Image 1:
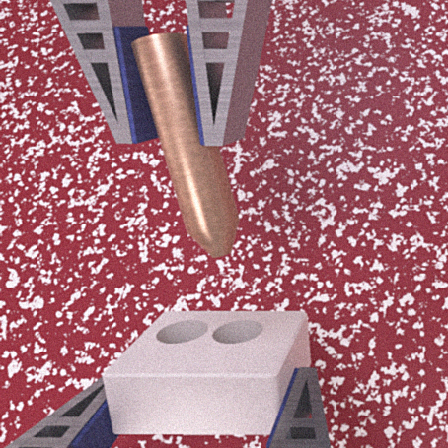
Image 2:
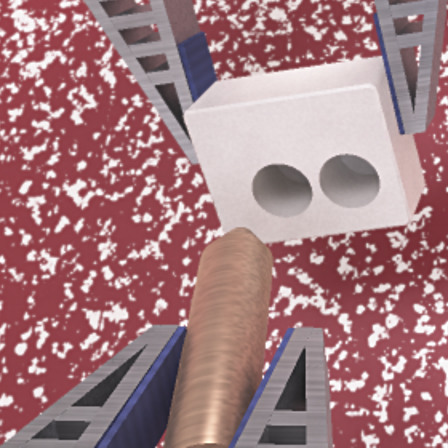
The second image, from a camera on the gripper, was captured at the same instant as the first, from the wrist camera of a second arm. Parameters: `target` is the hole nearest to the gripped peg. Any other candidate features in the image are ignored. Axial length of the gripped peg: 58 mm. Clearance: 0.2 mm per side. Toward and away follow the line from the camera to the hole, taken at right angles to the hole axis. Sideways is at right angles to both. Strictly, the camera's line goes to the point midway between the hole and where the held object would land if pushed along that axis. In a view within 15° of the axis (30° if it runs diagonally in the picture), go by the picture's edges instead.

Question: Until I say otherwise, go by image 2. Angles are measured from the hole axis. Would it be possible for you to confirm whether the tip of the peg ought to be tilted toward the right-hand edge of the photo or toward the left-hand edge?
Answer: It ought to be tilted toward the right-hand edge.

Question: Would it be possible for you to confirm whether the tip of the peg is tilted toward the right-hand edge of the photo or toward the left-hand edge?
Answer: It is tilted toward the left-hand edge.

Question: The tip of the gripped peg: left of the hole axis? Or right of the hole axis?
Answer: Left

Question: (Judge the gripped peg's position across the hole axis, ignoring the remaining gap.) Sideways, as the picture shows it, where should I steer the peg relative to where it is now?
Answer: Further right

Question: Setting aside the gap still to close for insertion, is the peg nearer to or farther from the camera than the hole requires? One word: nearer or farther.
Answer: nearer

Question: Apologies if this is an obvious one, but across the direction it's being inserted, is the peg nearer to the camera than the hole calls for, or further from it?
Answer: nearer
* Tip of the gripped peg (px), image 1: [222, 255]
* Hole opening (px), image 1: [238, 331]
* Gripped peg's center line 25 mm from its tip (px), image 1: [196, 165]
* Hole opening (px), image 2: [282, 190]
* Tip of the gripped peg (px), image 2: [240, 236]
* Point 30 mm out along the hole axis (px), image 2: [234, 264]
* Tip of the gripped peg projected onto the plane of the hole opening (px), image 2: [280, 177]
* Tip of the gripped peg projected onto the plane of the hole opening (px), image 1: [232, 337]

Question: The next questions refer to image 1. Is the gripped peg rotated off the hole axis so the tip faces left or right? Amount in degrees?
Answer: 9 deg right

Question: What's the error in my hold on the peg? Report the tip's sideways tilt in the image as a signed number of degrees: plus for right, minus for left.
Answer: 9°

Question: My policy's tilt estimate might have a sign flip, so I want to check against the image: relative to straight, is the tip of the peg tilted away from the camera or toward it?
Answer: The tip is tilted toward the camera.
